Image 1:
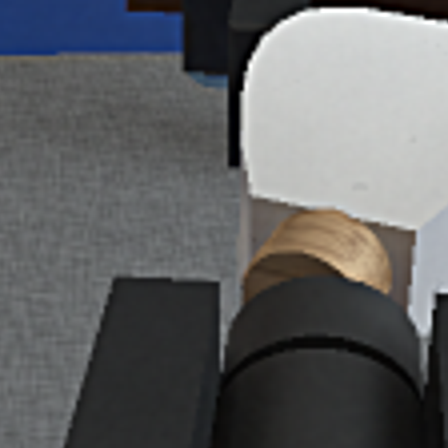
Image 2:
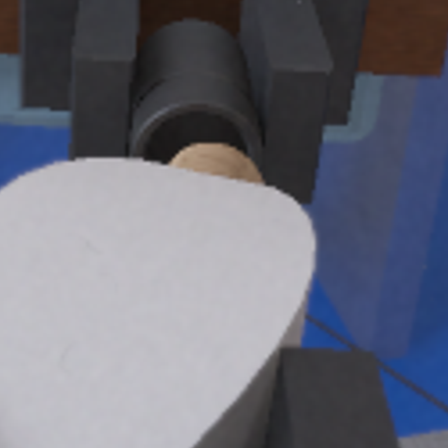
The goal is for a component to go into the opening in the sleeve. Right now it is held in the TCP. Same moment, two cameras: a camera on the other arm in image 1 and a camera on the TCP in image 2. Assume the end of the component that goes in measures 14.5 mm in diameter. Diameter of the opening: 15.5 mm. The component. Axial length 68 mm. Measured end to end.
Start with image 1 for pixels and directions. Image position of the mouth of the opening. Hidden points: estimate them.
(323, 351)
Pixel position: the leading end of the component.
(301, 307)
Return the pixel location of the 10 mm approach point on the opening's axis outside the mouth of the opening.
(326, 292)
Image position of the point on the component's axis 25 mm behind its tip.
(372, 199)
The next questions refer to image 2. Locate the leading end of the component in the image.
(216, 186)
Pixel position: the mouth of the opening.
(196, 162)
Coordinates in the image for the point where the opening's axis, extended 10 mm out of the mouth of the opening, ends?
(199, 195)
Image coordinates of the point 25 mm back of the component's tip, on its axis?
(164, 282)
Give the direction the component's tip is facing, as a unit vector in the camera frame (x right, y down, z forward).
[0.34, -0.52, 0.79]
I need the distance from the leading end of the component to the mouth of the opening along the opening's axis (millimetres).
7
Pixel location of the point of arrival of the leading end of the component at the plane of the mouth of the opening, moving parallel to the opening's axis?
(213, 162)
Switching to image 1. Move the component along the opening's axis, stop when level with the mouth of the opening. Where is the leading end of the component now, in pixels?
(298, 349)
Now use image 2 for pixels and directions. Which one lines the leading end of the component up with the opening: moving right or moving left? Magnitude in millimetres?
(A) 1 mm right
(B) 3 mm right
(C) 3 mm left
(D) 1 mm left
C
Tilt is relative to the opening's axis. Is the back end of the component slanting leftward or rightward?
It slants leftward.
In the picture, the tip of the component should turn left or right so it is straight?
left
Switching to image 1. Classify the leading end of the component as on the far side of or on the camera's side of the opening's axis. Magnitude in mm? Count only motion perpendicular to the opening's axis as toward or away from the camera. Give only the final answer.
0 mm
